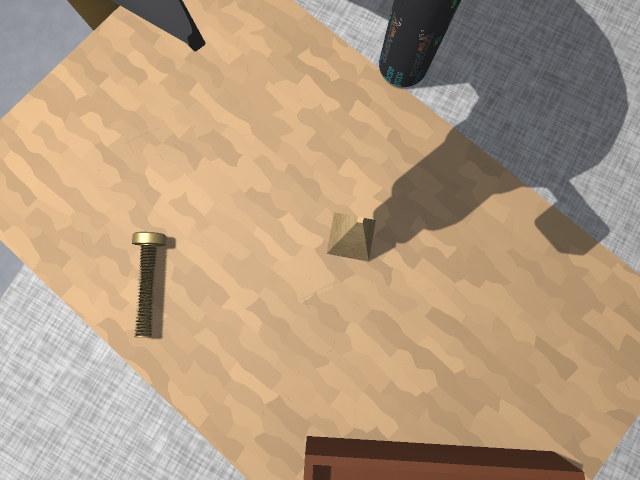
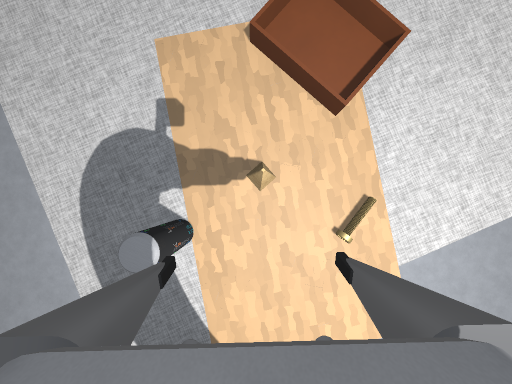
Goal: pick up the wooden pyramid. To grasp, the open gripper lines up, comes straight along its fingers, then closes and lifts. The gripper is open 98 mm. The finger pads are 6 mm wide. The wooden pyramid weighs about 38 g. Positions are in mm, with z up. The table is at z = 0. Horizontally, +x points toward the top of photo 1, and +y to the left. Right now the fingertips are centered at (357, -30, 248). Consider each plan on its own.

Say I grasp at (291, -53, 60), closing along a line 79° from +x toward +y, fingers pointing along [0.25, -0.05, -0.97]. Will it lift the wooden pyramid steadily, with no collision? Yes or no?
Yes

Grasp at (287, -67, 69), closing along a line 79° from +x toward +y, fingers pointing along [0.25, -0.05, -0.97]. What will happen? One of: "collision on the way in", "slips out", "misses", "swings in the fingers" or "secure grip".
secure grip

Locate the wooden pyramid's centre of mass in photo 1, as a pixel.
(353, 232)

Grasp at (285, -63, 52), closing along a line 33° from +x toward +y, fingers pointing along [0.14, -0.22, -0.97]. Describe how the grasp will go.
It slips out as the fingers close.

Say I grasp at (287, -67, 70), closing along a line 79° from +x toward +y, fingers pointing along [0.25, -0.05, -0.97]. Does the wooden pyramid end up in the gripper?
Yes.

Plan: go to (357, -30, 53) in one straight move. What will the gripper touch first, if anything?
Nothing

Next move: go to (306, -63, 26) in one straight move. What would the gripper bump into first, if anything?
Nothing
